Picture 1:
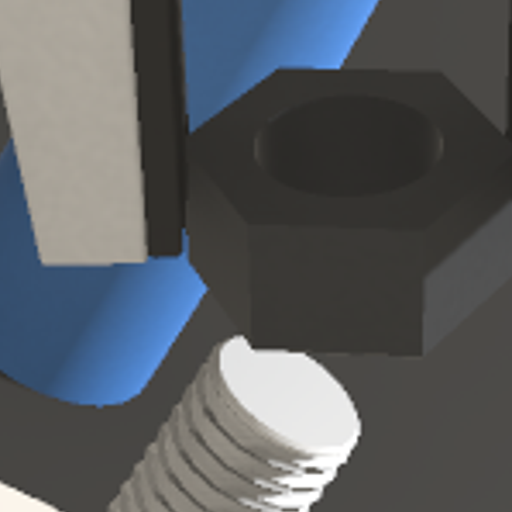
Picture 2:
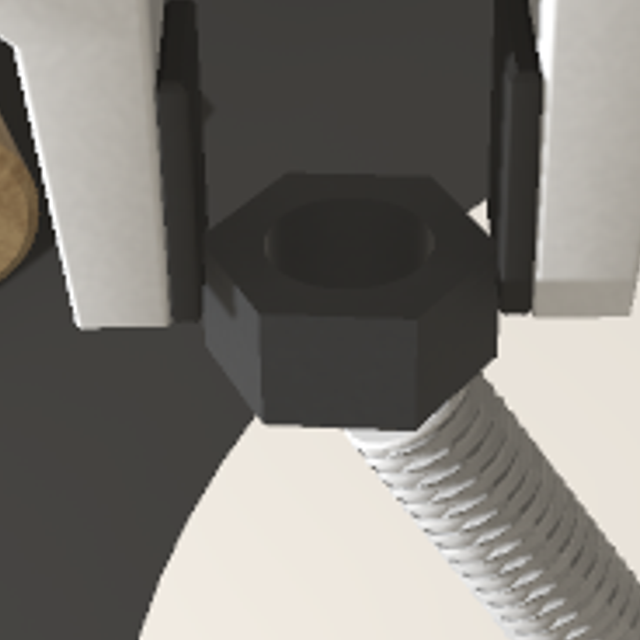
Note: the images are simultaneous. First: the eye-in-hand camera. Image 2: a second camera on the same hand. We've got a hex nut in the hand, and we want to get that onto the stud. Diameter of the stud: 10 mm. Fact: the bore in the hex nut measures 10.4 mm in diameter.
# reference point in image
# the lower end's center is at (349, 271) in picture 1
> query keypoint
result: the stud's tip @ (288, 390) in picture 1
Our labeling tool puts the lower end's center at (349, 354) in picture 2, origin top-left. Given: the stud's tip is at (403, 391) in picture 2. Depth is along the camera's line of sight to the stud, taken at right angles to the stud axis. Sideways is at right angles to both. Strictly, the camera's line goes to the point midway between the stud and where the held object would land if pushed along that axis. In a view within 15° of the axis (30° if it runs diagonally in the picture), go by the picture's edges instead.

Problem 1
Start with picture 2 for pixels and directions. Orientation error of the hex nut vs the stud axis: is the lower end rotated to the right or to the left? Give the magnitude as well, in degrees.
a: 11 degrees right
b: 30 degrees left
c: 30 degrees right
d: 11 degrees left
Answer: b

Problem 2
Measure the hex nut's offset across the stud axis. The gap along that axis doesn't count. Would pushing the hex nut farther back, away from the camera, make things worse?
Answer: No

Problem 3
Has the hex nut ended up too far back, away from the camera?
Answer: No
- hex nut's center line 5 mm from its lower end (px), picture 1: (348, 198)
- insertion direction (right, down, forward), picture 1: [-0.45, 0.72, 0.52]
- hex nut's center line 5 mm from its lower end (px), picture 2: (348, 289)
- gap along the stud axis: 6.8 mm
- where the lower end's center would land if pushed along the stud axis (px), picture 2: (404, 424)
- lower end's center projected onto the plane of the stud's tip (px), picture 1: (290, 357)
